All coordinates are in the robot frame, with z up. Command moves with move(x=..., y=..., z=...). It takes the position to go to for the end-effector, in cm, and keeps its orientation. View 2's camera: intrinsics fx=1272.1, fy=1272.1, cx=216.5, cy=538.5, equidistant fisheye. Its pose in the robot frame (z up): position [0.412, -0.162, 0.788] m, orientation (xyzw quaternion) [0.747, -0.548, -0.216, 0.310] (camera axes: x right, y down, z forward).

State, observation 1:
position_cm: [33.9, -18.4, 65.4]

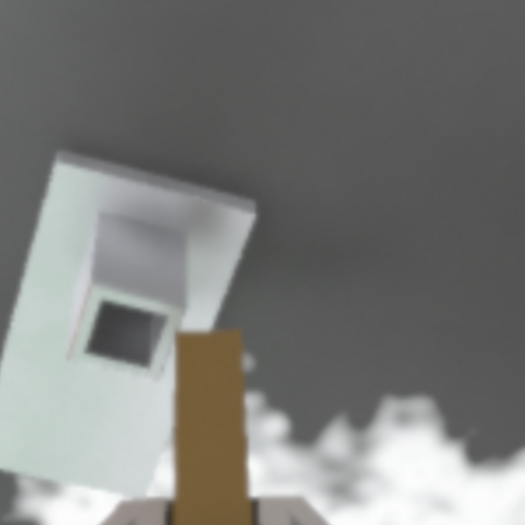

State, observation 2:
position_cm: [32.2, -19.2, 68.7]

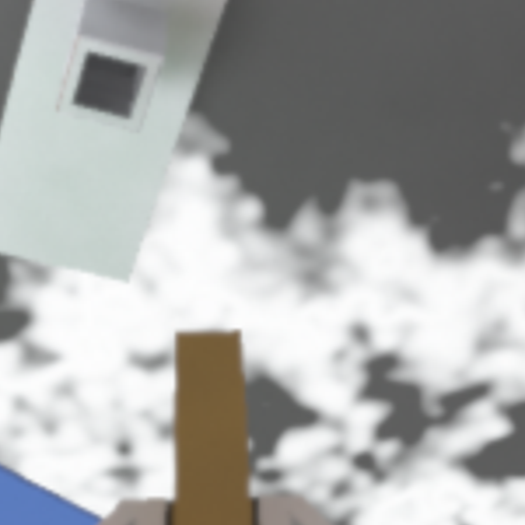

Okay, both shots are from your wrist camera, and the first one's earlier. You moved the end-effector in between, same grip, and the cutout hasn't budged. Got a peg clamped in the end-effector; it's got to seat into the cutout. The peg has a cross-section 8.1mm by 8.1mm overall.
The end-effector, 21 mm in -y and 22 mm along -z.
move(x=32.2, y=-21.3, z=66.5)
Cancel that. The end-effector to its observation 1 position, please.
move(x=33.9, y=-18.4, z=65.4)
